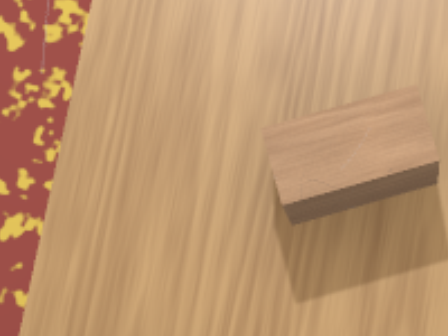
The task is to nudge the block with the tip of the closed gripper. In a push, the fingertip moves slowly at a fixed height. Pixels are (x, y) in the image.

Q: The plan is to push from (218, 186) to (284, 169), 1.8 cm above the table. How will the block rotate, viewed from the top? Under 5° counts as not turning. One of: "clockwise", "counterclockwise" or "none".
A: none
